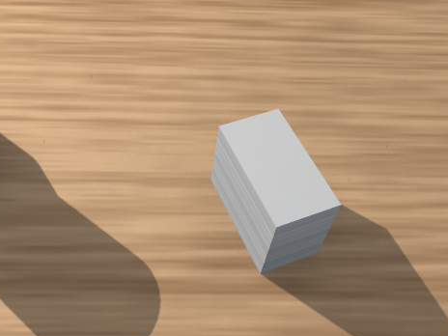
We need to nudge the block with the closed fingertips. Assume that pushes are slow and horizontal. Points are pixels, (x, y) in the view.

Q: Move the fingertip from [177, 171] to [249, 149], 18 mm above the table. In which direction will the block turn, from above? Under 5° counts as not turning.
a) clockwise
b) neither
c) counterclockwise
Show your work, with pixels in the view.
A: In the view, it goes mostly right.
The center of mass is at [269, 190]. Projected to the push's height, it's at [268, 194].
The push's line passes above the center of mass.
Pushing right, above the center of mass, turns it clockwise.
Answer: a
